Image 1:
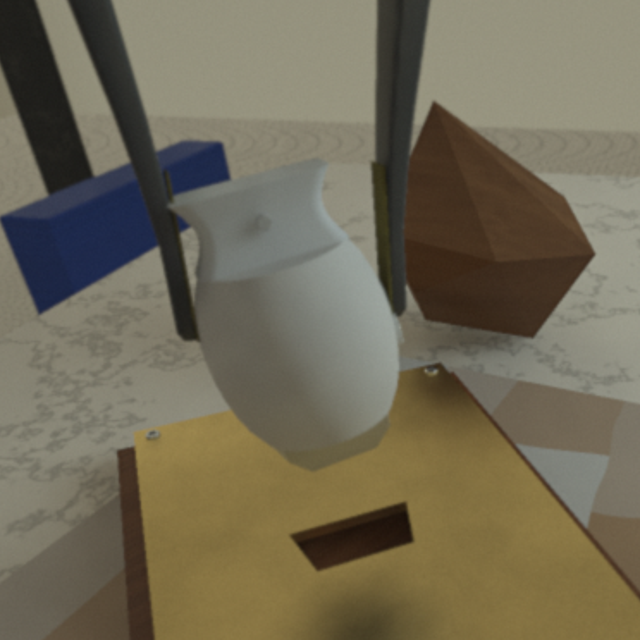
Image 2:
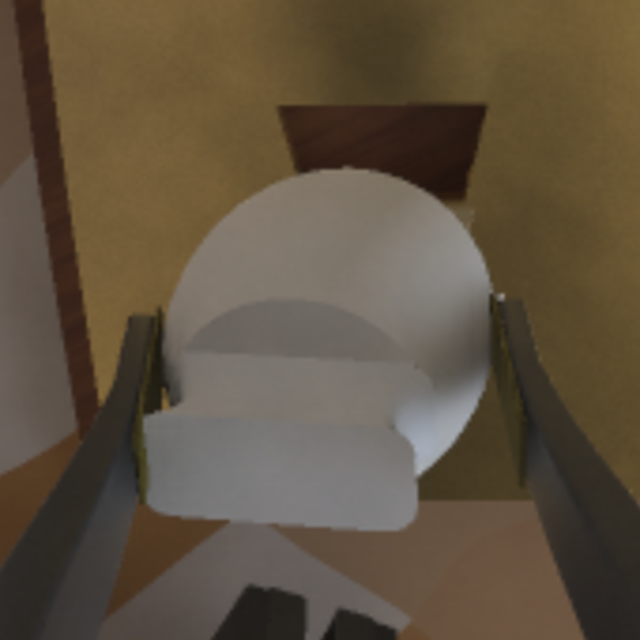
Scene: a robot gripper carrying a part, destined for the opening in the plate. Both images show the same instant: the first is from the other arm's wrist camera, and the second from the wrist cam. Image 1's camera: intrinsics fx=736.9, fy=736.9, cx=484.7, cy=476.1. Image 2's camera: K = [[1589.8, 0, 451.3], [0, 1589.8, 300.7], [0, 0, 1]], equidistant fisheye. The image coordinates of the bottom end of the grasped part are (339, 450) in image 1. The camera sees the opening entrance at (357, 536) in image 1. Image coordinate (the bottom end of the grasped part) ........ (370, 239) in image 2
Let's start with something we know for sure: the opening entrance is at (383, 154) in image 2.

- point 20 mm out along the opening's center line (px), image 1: (346, 473)
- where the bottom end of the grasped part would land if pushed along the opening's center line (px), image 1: (354, 536)
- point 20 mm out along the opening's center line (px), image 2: (377, 218)
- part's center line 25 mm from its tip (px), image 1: (306, 352)
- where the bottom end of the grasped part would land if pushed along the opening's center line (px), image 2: (378, 152)
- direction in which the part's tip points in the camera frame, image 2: [0.12, -0.44, 0.89]
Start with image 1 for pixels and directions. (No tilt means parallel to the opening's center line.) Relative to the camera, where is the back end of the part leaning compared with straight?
Away from the camera
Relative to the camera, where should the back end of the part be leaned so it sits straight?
Toward the camera
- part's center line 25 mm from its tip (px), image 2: (336, 321)
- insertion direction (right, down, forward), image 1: [0.02, 0.80, 0.60]
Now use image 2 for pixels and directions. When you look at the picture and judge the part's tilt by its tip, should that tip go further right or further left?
The tip should go further left.
